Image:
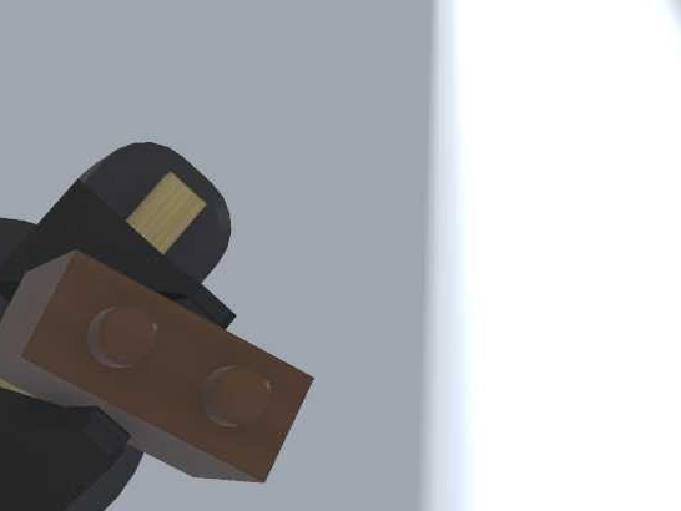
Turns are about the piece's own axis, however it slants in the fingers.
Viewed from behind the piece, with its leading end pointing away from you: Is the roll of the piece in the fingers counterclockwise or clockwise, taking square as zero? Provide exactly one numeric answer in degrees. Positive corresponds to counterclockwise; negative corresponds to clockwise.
-14

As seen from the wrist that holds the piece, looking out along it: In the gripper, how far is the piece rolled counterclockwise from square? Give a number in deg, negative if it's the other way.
-14

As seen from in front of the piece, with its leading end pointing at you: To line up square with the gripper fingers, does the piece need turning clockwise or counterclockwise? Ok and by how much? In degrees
14° clockwise
